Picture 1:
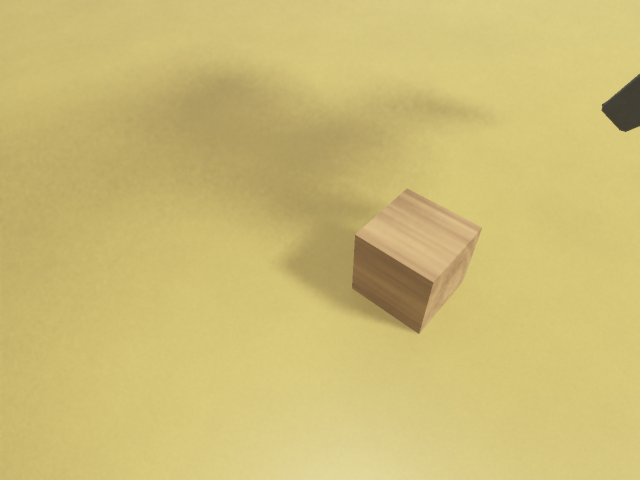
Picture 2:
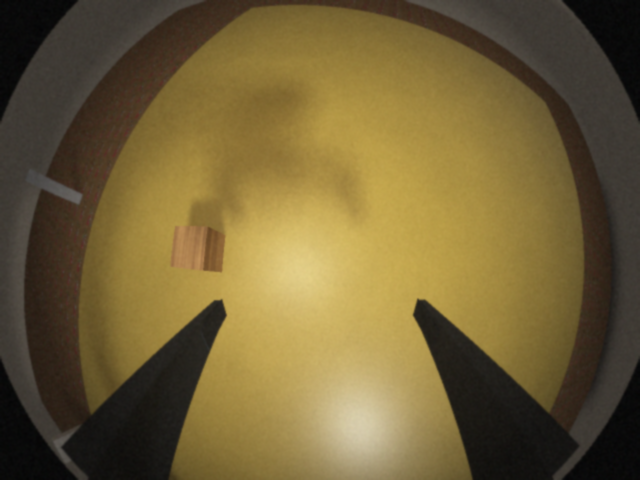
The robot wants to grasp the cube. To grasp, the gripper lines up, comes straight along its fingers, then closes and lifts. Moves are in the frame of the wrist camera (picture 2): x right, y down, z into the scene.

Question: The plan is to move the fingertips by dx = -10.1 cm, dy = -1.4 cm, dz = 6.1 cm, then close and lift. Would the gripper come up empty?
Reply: No
